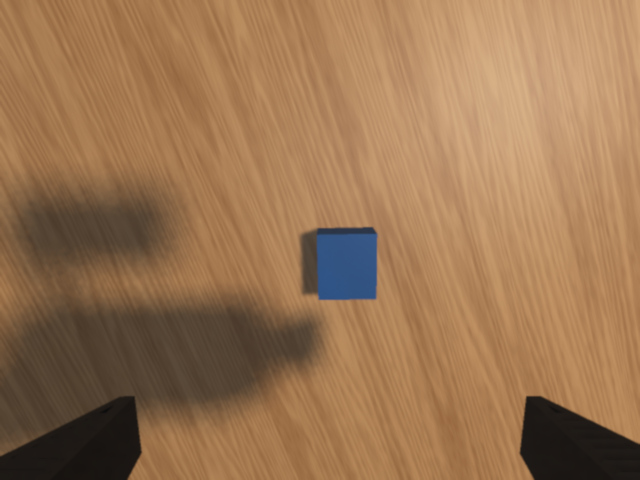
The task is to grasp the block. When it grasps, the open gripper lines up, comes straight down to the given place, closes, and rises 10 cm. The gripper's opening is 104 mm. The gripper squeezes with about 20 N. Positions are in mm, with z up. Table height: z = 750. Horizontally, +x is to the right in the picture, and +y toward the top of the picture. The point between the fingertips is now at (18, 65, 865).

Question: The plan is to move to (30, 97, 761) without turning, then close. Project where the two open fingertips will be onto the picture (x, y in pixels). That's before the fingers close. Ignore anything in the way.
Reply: (250, 234) and (451, 232)

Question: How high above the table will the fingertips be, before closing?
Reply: 11 mm

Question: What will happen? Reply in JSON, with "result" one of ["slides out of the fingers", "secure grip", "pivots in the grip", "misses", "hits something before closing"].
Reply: {"result": "secure grip"}

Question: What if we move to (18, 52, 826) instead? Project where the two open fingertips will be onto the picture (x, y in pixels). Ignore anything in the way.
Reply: (190, 385) and (467, 385)

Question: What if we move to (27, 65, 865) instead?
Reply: (168, 425) and (553, 425)
